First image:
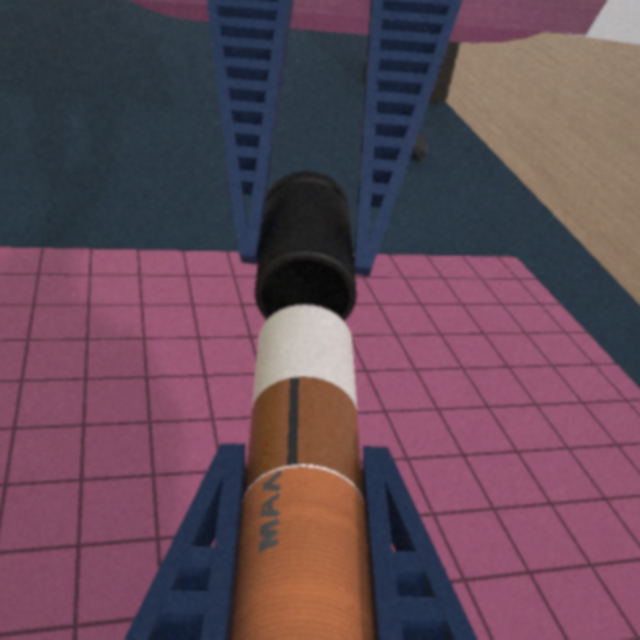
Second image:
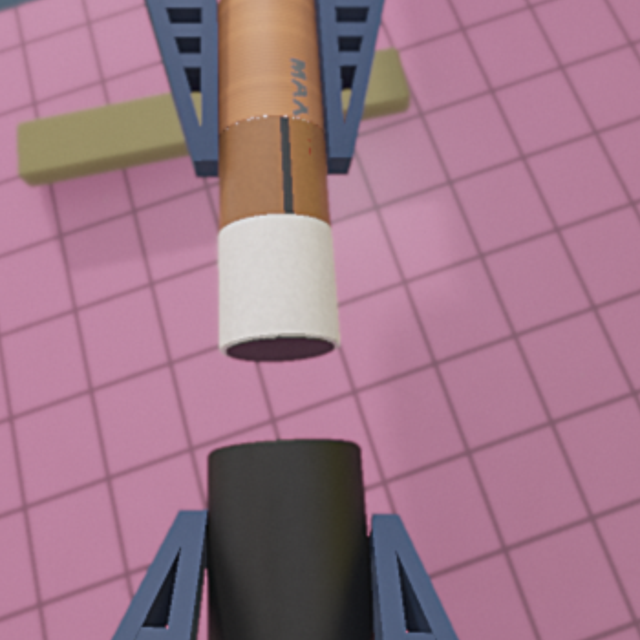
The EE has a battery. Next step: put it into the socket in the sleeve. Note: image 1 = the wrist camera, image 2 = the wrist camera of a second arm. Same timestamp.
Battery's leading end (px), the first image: (305,341)
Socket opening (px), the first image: (305,296)
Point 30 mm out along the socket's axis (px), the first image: (304,450)
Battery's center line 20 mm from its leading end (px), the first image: (303,454)
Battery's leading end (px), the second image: (280,351)
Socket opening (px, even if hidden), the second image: (284,448)
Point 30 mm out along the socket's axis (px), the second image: (274,197)
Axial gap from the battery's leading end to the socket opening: 10.6 mm
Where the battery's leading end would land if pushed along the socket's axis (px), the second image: (284,448)
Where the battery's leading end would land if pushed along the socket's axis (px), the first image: (305,296)
